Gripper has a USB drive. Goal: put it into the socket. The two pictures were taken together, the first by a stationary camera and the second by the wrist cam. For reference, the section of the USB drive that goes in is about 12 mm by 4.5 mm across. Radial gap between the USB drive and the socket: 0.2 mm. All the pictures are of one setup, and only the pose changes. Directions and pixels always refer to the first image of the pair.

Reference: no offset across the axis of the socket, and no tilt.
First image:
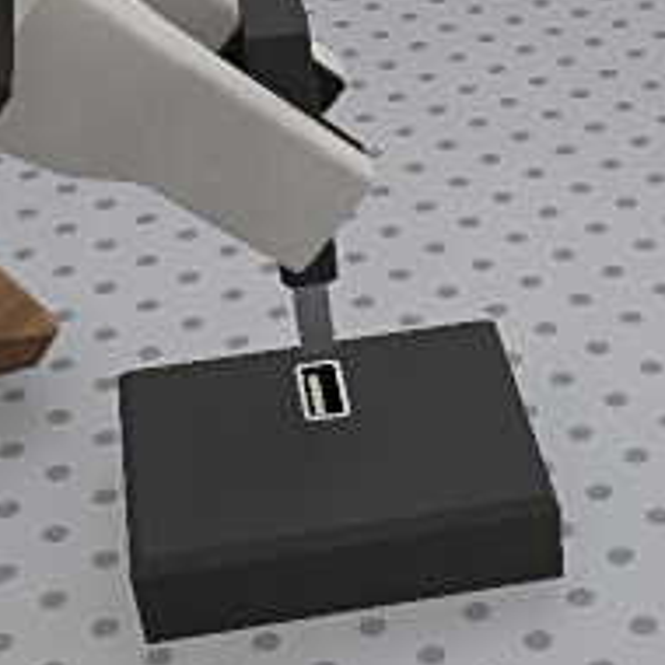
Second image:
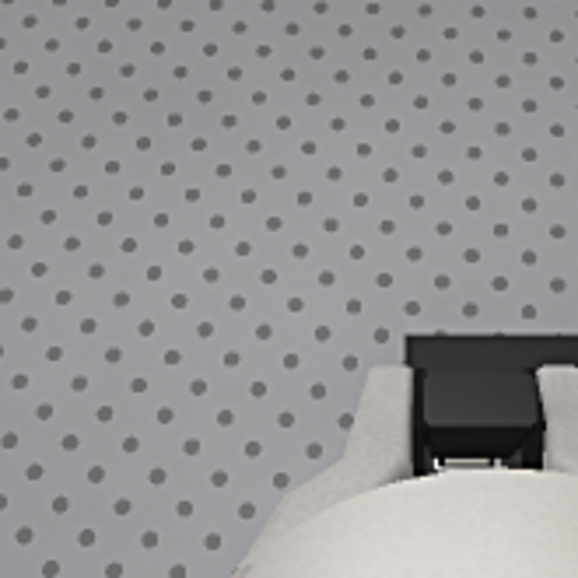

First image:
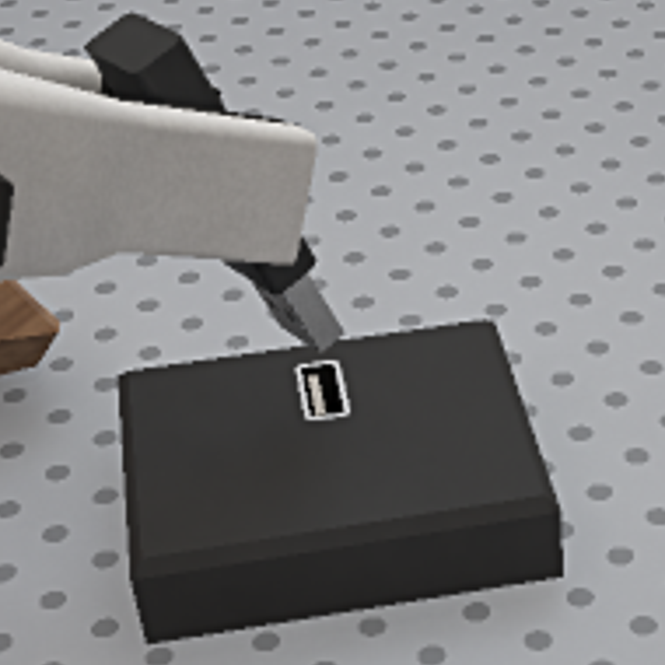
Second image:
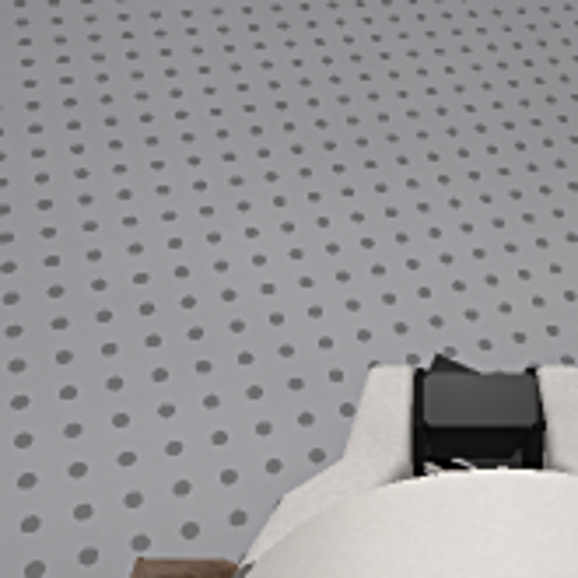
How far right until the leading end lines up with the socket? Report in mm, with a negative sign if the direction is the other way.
0.3
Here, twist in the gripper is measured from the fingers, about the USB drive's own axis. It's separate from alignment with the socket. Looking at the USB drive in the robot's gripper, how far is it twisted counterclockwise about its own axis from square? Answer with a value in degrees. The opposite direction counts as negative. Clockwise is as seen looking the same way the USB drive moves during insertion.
0
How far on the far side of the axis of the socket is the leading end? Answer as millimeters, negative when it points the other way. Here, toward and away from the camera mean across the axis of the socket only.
-3.3

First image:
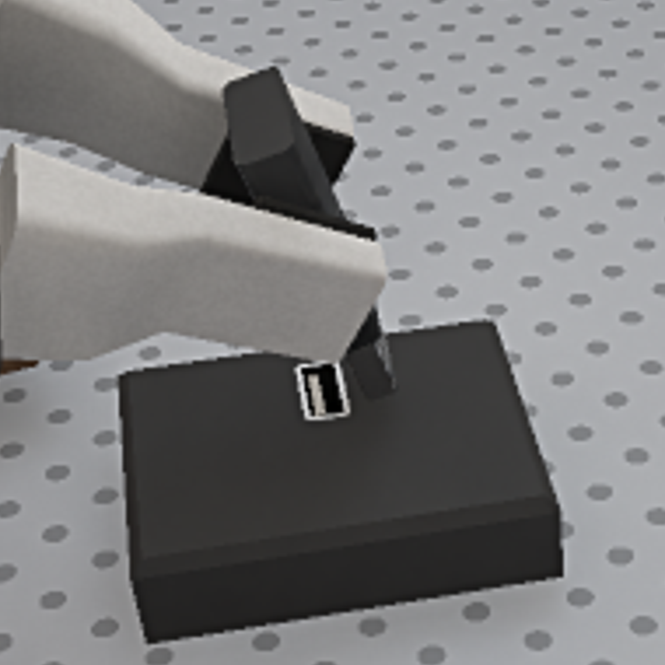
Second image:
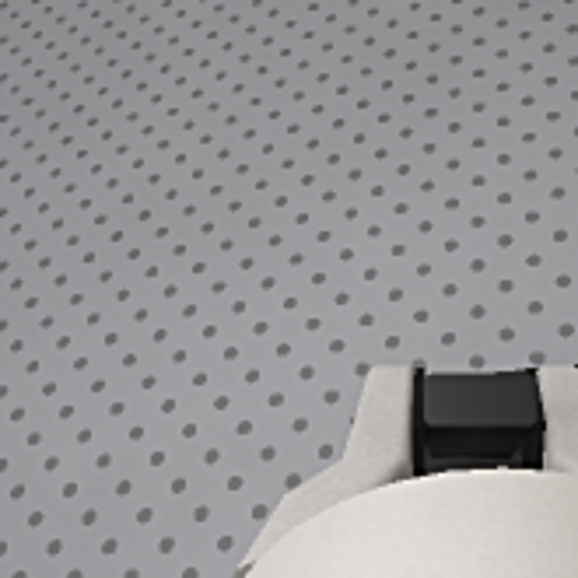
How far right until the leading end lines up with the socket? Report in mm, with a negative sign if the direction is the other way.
-8.0
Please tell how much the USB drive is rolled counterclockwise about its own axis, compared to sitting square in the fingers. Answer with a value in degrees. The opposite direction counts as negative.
0

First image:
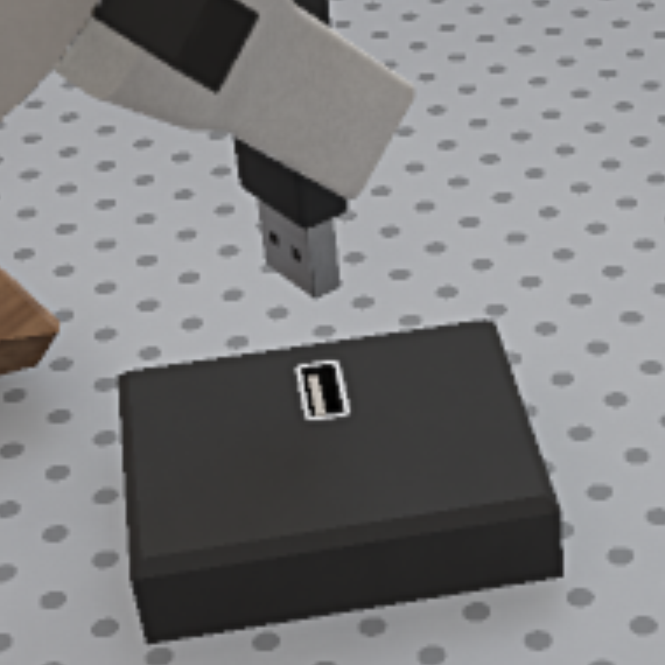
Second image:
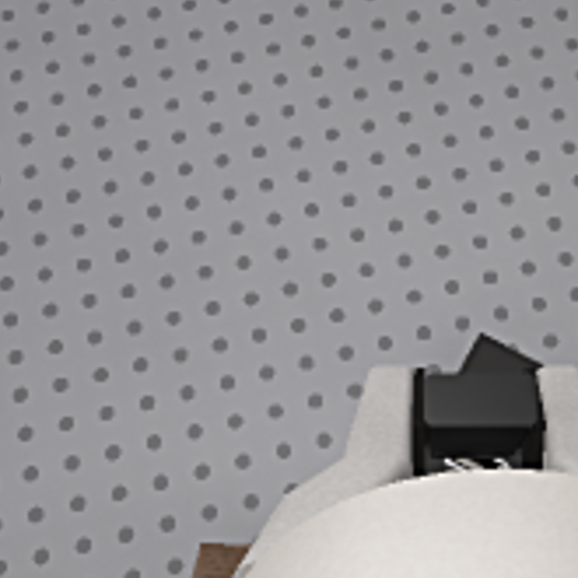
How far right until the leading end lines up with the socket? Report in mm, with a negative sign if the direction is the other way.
0.6
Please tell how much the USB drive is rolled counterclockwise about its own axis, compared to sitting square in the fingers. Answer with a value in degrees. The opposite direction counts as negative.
0
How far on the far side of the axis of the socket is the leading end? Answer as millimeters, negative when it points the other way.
2.2

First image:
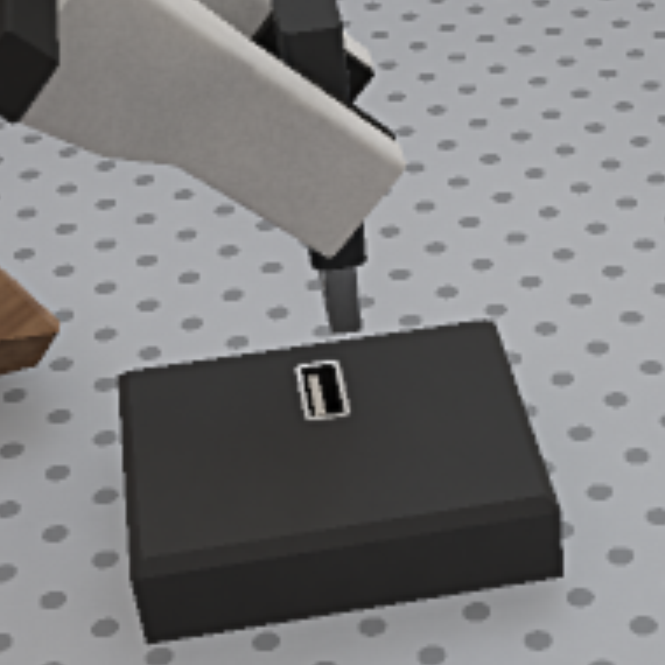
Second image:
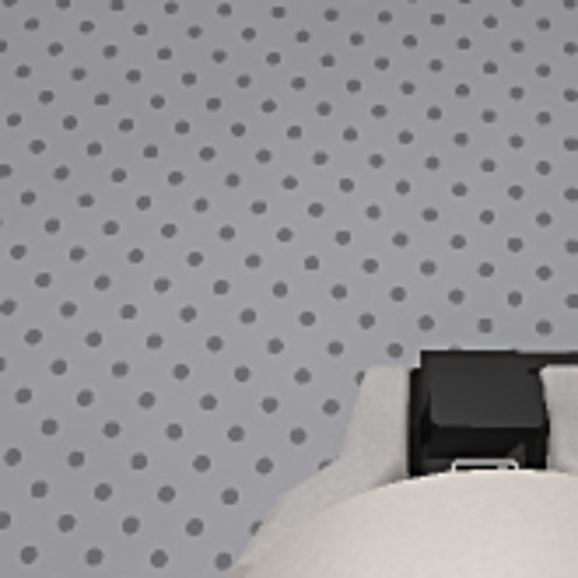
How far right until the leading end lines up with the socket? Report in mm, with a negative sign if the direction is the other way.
-4.1
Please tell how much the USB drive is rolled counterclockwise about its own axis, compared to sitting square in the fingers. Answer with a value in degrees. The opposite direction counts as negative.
0
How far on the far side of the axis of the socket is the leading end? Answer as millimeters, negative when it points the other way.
6.4
